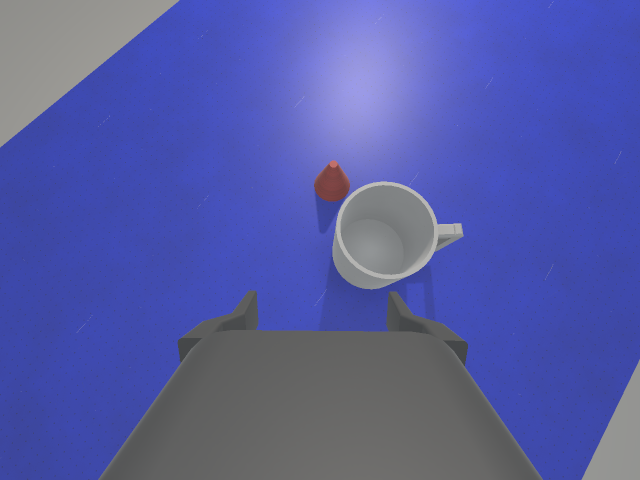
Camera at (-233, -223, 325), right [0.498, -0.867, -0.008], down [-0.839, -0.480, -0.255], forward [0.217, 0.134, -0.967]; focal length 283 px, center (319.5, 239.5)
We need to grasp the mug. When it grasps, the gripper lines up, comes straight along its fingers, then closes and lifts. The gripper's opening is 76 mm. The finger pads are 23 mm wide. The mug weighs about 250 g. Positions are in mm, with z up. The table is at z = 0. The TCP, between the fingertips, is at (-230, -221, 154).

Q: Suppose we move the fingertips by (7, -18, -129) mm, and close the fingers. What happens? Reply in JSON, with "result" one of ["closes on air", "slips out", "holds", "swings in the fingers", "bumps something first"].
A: {"result": "closes on air"}

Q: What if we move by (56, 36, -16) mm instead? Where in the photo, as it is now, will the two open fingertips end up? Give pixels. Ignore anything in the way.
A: (262, 211) and (371, 211)

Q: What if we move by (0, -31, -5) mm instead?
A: (303, 335) and (433, 336)

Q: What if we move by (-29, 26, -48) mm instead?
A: (221, 326) and (323, 327)

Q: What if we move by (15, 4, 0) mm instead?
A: (266, 281) and (393, 282)
